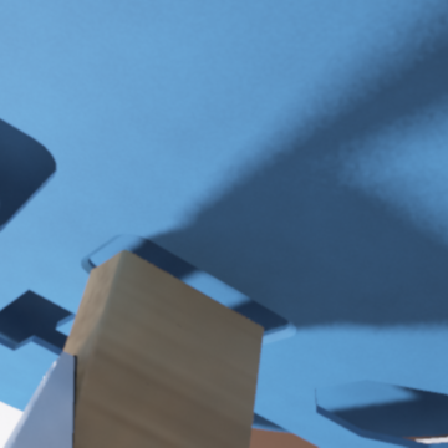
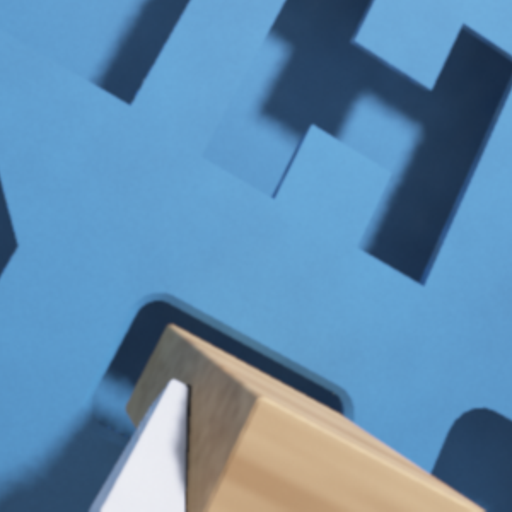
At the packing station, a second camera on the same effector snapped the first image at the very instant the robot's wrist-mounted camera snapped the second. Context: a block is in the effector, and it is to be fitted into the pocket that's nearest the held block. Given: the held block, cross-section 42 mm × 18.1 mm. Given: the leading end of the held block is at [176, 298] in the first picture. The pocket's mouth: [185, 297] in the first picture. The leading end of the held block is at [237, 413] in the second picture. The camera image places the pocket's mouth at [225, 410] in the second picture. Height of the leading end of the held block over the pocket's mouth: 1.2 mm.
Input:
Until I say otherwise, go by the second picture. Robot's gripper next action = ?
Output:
It's lined up and straight, so guide it straight in.
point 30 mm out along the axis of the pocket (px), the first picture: [158, 418]
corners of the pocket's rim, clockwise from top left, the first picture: [80, 266], [129, 233], [297, 330], [231, 350]
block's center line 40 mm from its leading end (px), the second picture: [320, 490]
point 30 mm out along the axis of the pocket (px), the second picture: [279, 462]
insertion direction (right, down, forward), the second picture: [-0.27, 0.11, 0.96]
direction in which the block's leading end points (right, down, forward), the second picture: [-0.27, 0.11, 0.96]
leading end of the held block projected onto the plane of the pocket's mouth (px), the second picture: [235, 412]
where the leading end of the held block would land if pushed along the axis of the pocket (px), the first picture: [177, 294]
